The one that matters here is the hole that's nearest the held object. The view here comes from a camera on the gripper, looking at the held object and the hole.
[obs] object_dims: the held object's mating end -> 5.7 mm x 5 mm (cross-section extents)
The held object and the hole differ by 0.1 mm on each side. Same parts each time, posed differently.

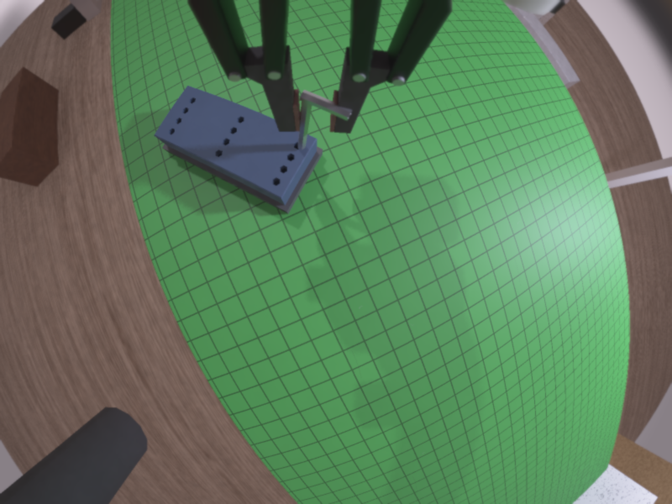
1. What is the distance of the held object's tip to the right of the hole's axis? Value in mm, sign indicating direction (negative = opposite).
+2

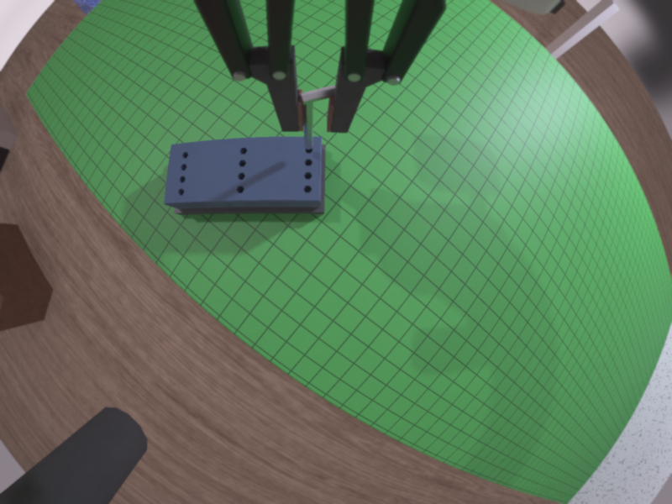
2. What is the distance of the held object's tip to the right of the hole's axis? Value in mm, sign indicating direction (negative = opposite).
0

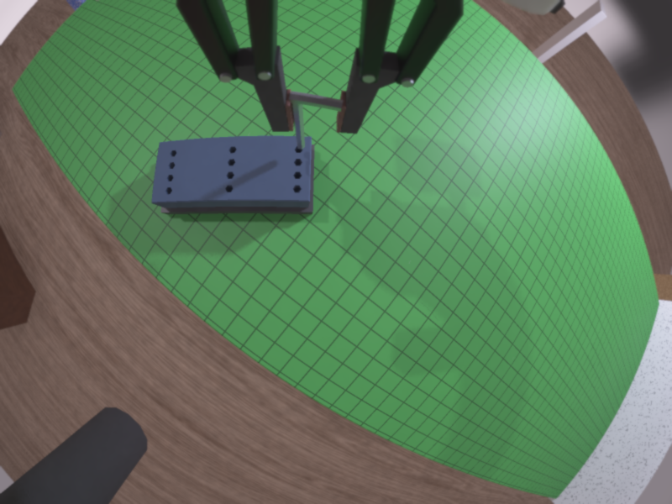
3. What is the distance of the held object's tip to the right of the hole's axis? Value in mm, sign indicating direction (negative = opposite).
+1

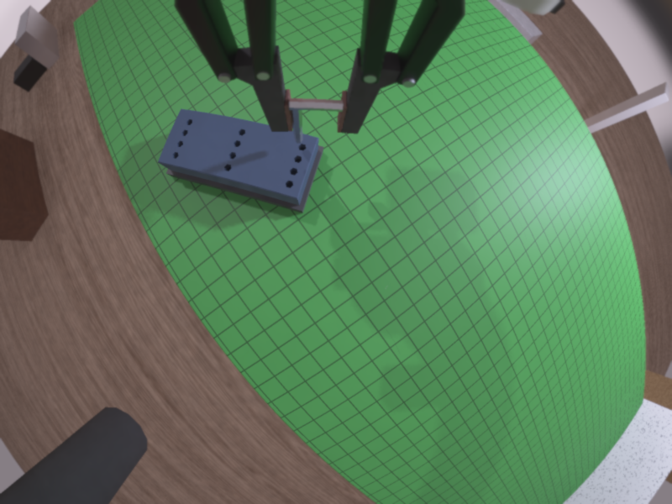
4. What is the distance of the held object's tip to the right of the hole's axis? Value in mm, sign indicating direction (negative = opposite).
-2

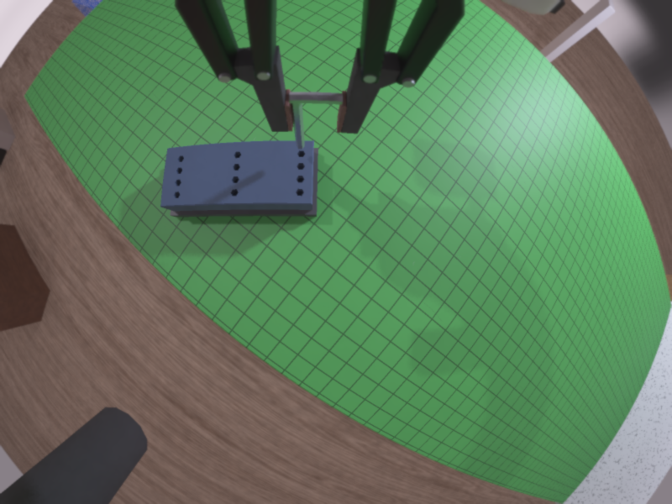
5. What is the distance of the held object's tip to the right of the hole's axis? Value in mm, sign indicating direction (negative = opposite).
0

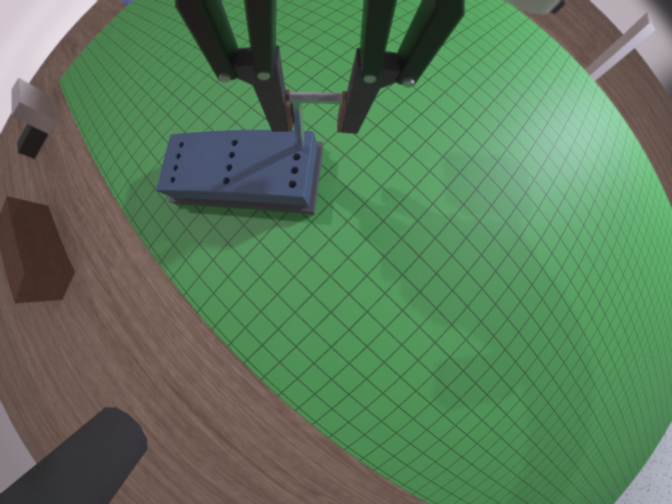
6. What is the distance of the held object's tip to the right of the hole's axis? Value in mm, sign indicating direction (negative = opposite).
+1

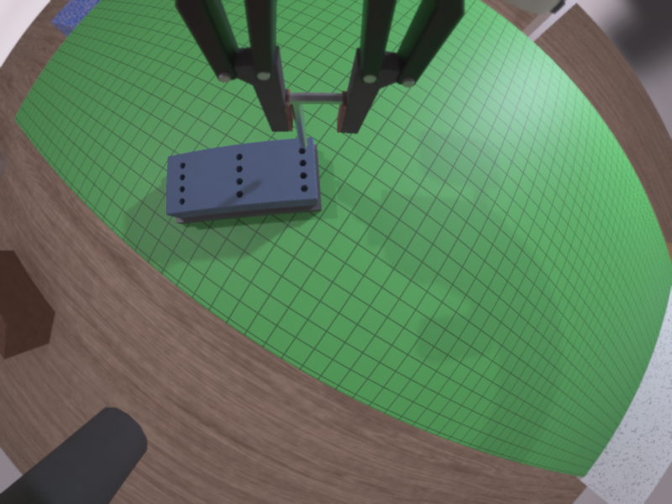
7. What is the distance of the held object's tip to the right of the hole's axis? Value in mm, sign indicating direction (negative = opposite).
+1

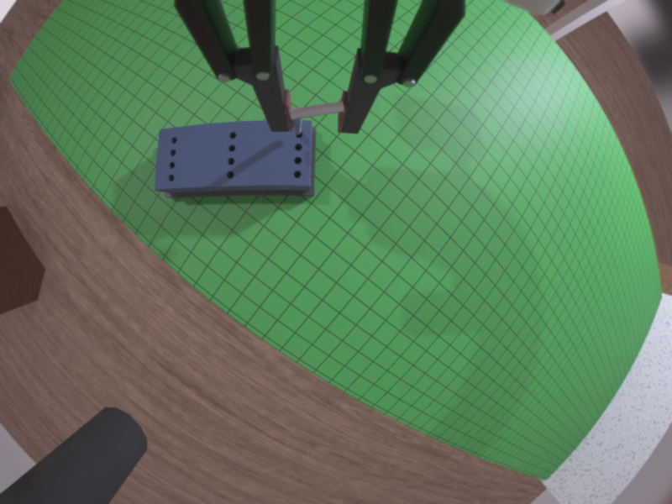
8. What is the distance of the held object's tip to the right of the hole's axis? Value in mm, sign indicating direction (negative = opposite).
-1
